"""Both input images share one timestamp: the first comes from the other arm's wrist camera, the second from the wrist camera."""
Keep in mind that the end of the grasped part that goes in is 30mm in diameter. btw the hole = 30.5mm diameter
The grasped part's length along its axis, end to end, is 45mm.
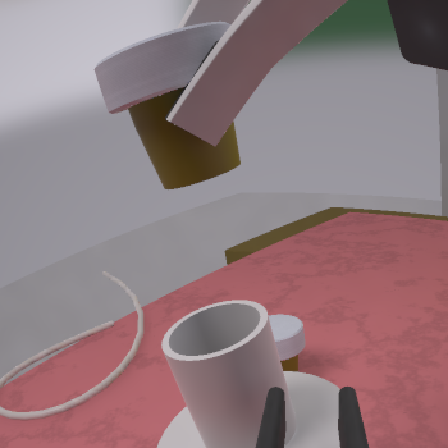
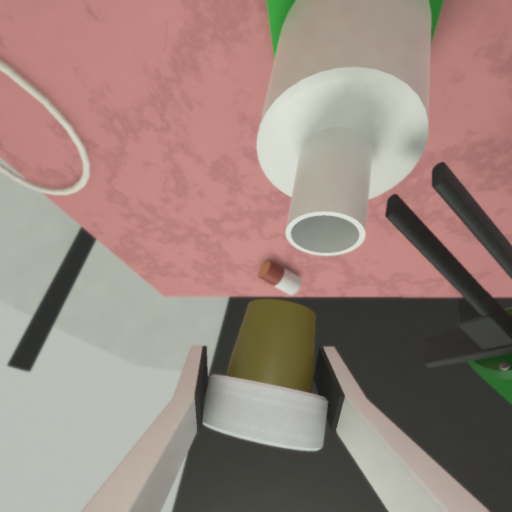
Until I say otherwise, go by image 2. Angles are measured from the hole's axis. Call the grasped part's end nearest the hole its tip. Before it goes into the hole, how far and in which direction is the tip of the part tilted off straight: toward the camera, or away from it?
2.1° toward the camera

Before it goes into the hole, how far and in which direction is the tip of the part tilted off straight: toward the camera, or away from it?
2.1° toward the camera

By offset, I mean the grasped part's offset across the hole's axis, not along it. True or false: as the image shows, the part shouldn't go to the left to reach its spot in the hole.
True

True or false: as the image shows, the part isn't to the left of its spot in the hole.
False

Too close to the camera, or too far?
Too close.

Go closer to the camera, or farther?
Farther.
